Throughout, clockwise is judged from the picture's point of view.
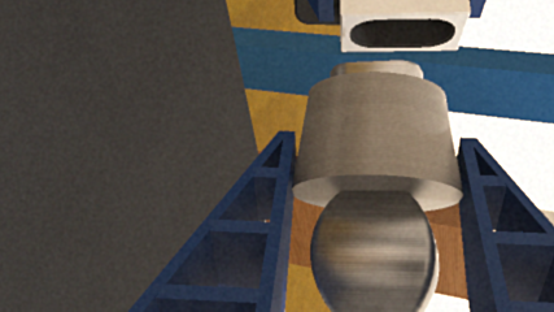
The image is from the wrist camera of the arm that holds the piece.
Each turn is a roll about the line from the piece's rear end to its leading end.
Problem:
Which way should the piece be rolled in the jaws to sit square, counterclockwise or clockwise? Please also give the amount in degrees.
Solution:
clockwise, 9.6°
